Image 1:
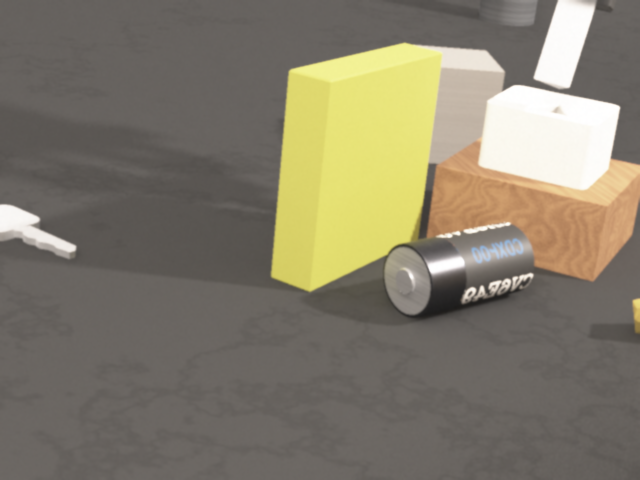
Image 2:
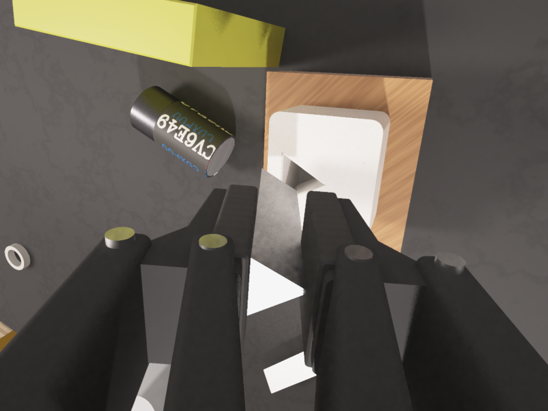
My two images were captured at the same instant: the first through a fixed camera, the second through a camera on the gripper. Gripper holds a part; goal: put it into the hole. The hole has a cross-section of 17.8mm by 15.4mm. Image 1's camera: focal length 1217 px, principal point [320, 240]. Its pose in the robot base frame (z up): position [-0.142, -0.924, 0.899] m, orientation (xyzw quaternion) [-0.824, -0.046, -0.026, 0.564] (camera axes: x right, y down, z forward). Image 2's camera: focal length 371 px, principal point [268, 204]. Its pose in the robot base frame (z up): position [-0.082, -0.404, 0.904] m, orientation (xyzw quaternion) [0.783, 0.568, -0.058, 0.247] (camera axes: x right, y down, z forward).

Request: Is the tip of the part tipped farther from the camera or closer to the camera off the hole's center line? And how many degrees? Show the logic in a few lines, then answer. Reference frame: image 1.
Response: If it were straight, the part would be seen about 77° from end-on
It's seen about 96° from end-on
Its back end leans 96 - 77 = 19° farther from the camera, so its tip points closer to the camera
Final answer: 19 degrees closer
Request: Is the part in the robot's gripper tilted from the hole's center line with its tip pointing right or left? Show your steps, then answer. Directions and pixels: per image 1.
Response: Tip at [554, 84]
30 mm back along its center line: [577, 10]
If it were straight, that would be at [567, 7]
The difference has a component of 11.2 px right
At about 2.66 px/mm, that's 11.2 / 2.66 = 4.2 mm
Its back end leans asin(4.2 / 30) = 8° that way, so its tip points left
Final answer: Left
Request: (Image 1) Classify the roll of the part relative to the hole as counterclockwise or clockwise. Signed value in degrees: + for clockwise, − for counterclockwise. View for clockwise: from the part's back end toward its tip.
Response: +3
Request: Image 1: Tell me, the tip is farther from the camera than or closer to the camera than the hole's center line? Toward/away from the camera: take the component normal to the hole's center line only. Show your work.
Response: Image 1: tip at [554, 84], hole at [550, 109]
Image 2: tip at [272, 189], hole at [295, 180]
Let g be the gap along the axis, d the offset away from image 1's camera, and s the offset to the right in image 1
s ≈ -0.3 mm
In image 1 it looks 9.5 mm out along the axis: 0.97 g + 0.24 d = 9.5
In image 2 it looks 7.8 mm out along the axis: 0.41 g - 0.77 d + 0.49 s = 7.8
Solving: g = 10.9 mm, d = -4.5 mm
Final answer: Closer
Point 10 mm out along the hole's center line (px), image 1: [555, 84]
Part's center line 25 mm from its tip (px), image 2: [271, 222]
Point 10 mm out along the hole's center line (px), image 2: [286, 188]
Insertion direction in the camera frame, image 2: [0.37, -0.32, 0.87]
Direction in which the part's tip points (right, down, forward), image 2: [0.02, -0.41, 0.91]
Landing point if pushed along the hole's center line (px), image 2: [283, 180]
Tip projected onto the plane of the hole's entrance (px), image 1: [549, 111]
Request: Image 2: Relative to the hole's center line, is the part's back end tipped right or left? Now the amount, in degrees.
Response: 20 degrees right
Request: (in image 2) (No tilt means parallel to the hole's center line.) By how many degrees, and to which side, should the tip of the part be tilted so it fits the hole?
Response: 20° to the right
